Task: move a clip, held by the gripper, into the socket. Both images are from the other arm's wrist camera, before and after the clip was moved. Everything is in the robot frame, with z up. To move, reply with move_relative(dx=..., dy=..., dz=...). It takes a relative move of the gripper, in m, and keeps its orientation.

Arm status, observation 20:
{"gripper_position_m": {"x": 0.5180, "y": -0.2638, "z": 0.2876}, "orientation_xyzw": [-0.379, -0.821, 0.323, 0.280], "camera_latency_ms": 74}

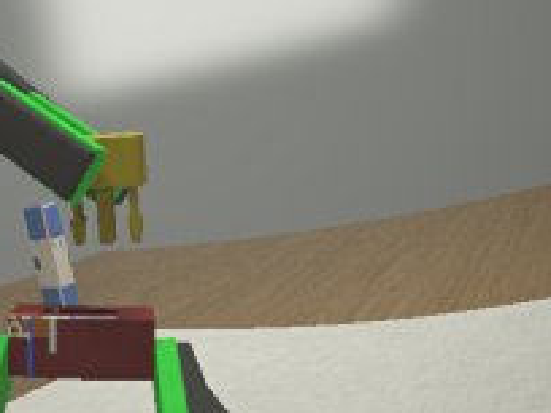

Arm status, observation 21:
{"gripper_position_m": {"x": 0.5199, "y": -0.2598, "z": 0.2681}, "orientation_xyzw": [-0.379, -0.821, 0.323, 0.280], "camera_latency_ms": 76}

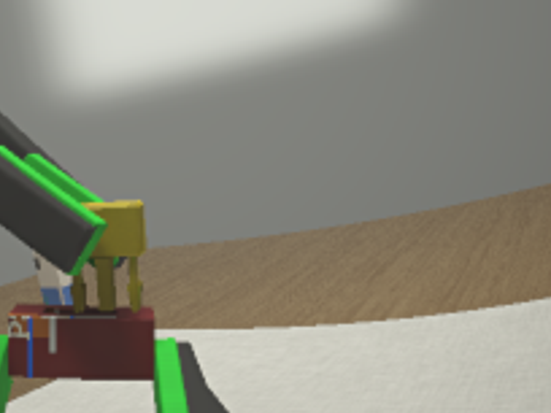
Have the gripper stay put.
move_relative(dx=0.0000, dy=0.0000, dz=0.0000)
